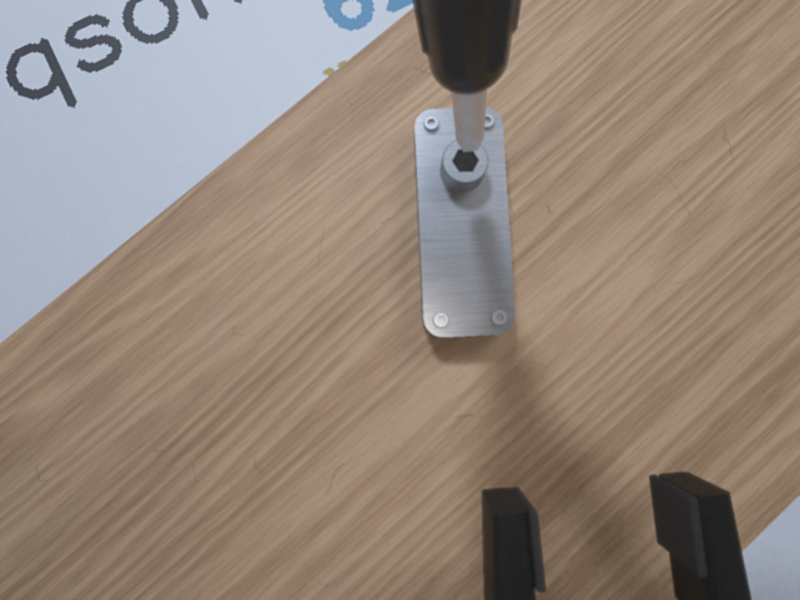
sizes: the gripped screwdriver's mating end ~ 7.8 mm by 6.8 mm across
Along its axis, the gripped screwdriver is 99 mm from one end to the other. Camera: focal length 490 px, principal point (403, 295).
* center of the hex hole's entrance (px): (465, 160)
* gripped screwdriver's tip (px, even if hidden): (470, 140)
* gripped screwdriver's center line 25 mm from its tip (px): (469, 102)
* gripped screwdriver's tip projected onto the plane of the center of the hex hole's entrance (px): (463, 161)
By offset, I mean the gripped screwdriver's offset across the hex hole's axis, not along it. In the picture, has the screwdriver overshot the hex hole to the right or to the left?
It has overshot to the left.
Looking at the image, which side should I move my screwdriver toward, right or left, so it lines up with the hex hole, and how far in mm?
Right, 0.6 mm
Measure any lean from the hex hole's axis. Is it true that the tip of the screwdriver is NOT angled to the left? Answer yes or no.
yes
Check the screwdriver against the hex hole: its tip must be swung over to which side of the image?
Left
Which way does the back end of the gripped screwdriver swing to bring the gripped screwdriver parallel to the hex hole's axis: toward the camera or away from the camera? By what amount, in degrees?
7° away
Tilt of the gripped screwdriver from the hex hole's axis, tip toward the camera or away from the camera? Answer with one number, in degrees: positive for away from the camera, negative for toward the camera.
7
